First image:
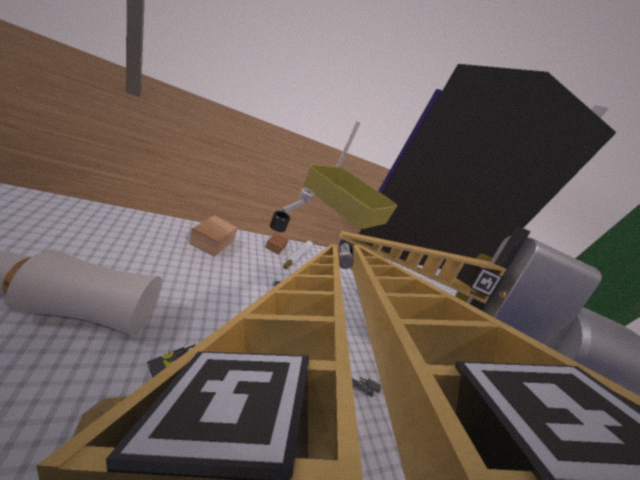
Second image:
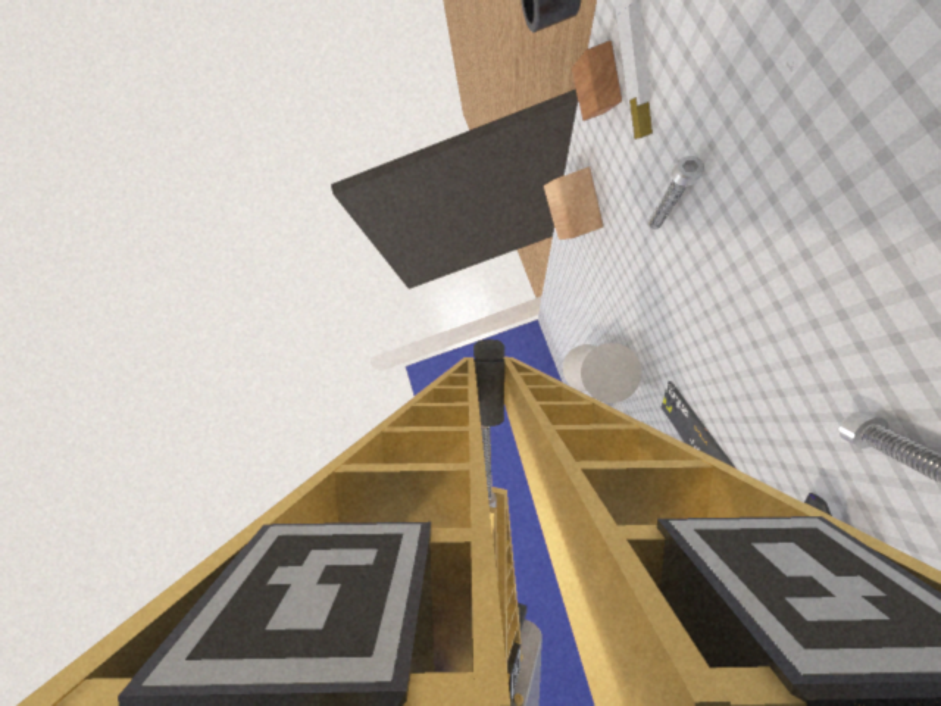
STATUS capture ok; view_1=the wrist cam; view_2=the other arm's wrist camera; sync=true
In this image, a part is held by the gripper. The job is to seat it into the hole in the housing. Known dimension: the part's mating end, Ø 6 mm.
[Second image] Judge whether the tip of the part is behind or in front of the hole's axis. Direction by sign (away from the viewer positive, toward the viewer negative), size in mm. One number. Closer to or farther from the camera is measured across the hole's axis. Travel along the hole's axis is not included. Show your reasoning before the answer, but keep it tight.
The second image: leading end at [482, 425], hole at [489, 420]
The first image: leading end at [344, 247], hole at [347, 251]
Let g be the gap along the axis, d the offset away from the second image's camera, and s the offset to the right in the second image
s ≈ -2.5 mm
In the second image it looks 1.8 mm out along the axis: 0.91 g - 0.41 d = 1.8
In the first image it looks -1.3 mm across the axis (right is positive): -0.81 d - 0.58 s = -1.3
Solving: g = 3.5 mm, d = 3.4 mm
Final answer: +3.4
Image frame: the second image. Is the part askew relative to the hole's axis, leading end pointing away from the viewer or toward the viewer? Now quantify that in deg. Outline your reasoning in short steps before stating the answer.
Leading end at [482, 425]
10 mm back along its center line: [483, 449]
If it were straight, that would be at [482, 449]
The difference has a component of 0.4 px away from the viewer
At about 1.28 px/mm, that's 0.4 / 1.28 = 0.3 mm
Its tail end leans asin(0.3 / 10) = 2° that way, so its leading end points toward the viewer
Final answer: 2 deg toward
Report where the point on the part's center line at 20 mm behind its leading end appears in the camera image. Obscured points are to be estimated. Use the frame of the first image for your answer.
[345, 254]
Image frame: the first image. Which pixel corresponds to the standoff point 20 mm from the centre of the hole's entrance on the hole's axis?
[349, 258]
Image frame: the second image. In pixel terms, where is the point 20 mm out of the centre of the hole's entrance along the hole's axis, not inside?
[489, 469]
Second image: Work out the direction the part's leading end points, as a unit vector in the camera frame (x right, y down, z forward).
[-0.03, -0.96, -0.27]
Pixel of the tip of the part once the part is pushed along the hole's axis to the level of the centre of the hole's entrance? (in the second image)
[482, 416]
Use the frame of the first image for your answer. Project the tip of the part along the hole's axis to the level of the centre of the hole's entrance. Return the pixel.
[344, 246]
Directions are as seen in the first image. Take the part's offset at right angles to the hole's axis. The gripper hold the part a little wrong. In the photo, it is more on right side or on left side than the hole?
Left side
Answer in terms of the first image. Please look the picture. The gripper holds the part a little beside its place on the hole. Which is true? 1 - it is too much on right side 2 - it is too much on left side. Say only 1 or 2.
2
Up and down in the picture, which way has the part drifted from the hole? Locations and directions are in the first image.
Up
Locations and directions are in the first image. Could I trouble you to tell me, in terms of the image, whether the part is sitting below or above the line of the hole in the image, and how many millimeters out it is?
Above, 3.6 mm
